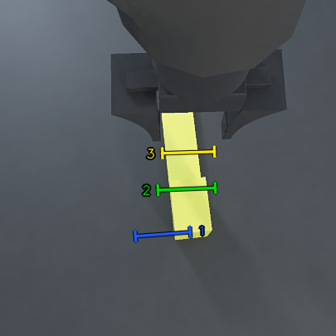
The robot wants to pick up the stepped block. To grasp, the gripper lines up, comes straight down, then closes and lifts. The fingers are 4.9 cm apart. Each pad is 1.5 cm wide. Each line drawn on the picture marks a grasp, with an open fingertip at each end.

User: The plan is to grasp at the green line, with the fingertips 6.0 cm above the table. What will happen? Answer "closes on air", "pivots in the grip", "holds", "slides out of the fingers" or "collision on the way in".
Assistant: holds
